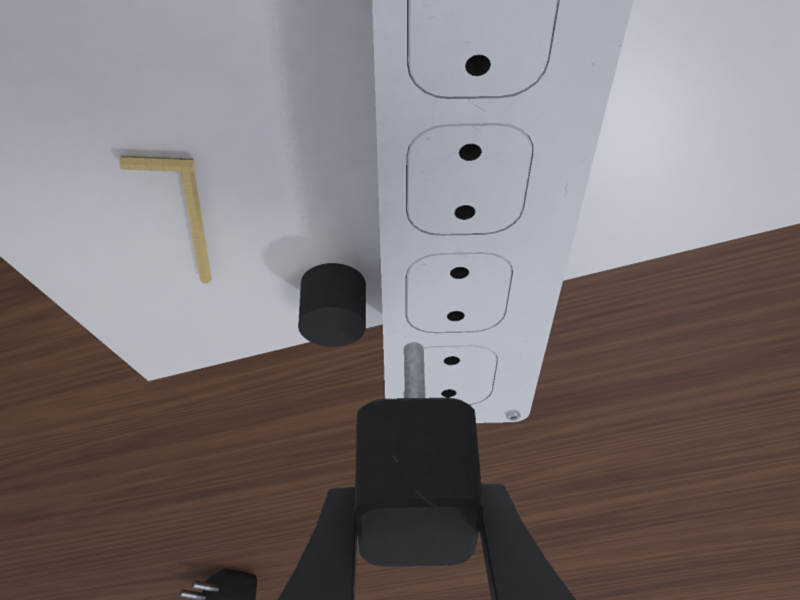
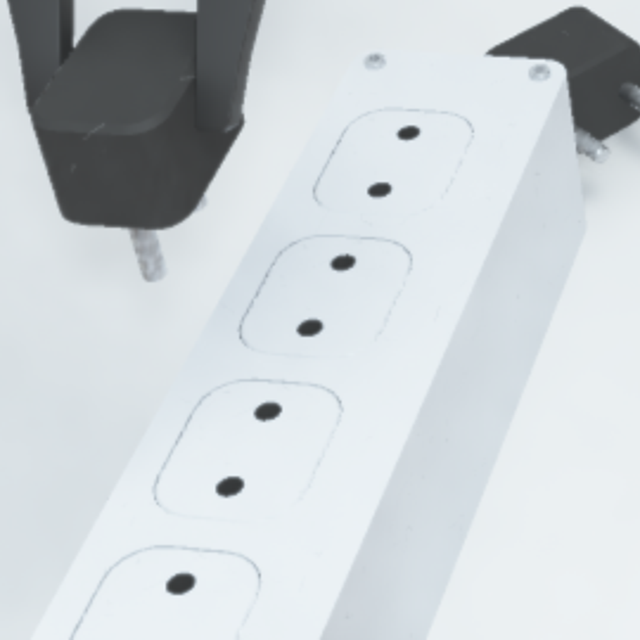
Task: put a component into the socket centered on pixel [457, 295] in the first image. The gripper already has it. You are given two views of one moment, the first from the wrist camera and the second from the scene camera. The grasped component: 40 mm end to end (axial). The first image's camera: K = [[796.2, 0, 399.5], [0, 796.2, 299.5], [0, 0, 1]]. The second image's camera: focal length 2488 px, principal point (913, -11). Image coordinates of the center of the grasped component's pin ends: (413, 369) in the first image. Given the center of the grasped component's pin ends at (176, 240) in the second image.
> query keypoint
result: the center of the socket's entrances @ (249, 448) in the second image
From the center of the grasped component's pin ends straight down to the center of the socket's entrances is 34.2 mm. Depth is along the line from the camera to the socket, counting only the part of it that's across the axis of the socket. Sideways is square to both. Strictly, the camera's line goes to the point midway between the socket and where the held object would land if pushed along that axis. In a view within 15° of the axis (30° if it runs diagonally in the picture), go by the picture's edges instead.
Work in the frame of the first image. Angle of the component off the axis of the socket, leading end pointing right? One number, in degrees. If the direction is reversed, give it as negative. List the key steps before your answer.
Leading end at (413, 369)
30 mm back along its center line: (416, 492)
If it were straight, that would be at (418, 492)
The difference has a component of 1.7 px left
At about 4.85 px/mm, that's 1.7 / 4.85 = 0.4 mm
Its tail end leans asin(0.4 / 30) = 1° that way, so its leading end points right
Answer: 1
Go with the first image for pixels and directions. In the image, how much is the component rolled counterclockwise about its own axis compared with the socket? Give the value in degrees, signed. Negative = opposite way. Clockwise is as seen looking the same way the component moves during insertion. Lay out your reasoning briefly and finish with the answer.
Across its leading end, its midline runs from (403, 369) to (422, 369)
Matched to the socket, that would run from (403, 369) to (422, 369)
So it's rolled about 0°
Answer: 0
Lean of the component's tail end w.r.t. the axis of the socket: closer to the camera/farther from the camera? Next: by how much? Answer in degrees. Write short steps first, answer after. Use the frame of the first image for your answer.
If it were straight, the component would be seen about 57° from end-on
It's seen about 58° from end-on
Its tail end leans 58 - 57 = 1° farther from the camera, so its leading end points closer to the camera
Answer: farther, 1°
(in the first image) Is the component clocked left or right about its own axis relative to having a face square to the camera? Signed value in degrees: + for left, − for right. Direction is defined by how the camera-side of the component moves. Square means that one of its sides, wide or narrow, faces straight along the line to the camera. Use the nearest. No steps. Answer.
-2
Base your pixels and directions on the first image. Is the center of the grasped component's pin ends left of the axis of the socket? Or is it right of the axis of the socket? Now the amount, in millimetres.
left, 12.3 mm
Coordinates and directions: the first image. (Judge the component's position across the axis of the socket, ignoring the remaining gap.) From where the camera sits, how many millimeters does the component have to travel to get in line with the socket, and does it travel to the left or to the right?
12.3 mm, to the right
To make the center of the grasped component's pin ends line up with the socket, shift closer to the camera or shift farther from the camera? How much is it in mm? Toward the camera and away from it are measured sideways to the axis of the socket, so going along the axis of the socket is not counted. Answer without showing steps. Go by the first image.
farther, 17.5 mm
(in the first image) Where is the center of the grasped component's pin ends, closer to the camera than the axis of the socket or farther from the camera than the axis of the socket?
closer
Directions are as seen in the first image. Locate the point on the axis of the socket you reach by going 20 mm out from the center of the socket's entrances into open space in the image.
(463, 356)
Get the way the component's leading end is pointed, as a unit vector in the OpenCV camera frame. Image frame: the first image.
[-0.02, -0.80, 0.60]
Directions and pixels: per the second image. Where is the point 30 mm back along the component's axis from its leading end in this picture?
(138, 109)
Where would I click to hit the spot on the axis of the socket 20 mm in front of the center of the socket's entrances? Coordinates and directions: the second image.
(228, 367)
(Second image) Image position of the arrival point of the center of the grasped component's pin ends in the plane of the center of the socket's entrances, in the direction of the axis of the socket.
(212, 379)
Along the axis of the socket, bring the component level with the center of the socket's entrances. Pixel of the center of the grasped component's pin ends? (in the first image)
(408, 256)
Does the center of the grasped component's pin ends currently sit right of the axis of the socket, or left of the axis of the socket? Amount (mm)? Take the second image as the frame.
left, 3.2 mm
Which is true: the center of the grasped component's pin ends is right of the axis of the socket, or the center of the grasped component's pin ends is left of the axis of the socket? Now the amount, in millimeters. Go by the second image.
left, 3.2 mm
